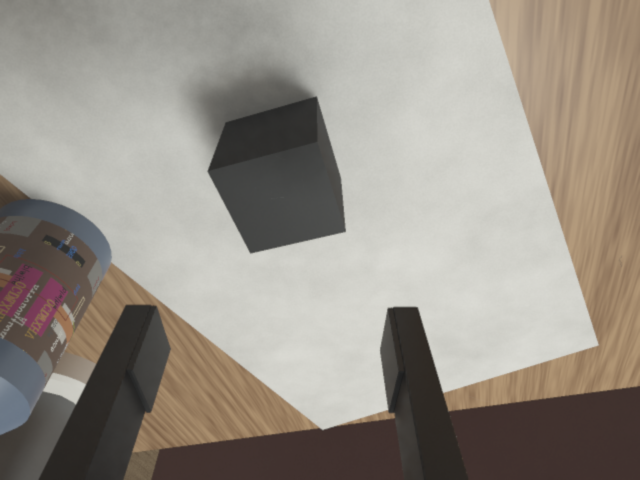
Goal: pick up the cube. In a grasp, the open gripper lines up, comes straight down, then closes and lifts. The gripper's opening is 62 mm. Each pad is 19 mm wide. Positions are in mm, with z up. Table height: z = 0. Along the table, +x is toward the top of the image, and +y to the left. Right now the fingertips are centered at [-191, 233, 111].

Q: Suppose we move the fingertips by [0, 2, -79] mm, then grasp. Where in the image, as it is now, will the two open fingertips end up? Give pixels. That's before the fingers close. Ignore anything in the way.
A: [210, 180] and [356, 182]

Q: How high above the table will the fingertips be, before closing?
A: 32 mm

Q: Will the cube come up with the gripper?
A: Yes

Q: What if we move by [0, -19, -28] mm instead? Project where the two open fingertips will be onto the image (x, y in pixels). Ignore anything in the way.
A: [245, 259] and [429, 261]

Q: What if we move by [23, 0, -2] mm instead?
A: [144, 263] and [391, 265]

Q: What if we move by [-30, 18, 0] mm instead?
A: [130, 386] and [320, 387]

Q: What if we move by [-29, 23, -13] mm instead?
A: [126, 352] and [304, 353]

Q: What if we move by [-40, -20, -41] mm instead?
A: [261, 309] and [409, 310]

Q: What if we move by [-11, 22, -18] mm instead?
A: [121, 307] and [308, 308]
